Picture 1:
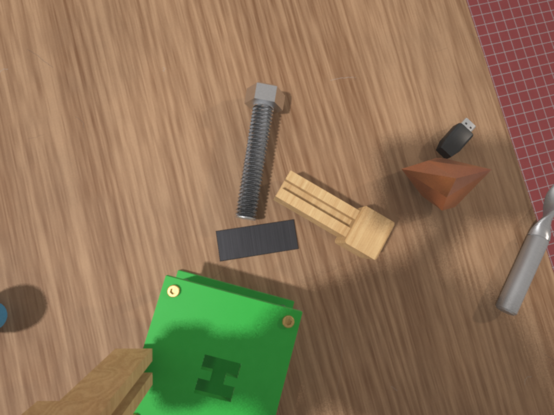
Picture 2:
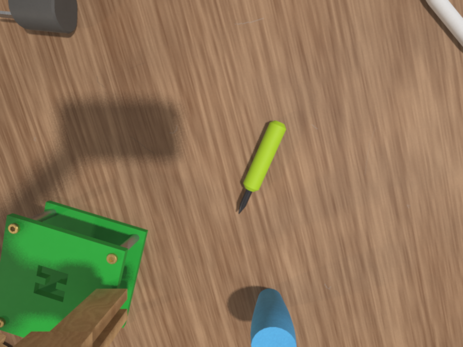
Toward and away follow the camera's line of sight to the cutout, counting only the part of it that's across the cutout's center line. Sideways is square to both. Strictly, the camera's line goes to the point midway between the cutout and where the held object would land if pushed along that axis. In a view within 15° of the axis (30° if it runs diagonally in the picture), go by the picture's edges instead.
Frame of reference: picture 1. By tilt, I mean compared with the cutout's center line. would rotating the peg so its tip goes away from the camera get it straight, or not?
yes

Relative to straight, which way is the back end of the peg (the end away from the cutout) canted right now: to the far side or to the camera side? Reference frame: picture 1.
Far side

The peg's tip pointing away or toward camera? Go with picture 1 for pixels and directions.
toward

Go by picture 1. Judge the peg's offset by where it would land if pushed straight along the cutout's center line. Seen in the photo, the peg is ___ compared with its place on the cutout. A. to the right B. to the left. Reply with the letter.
B

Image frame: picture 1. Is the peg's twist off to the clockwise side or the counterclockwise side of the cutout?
counterclockwise
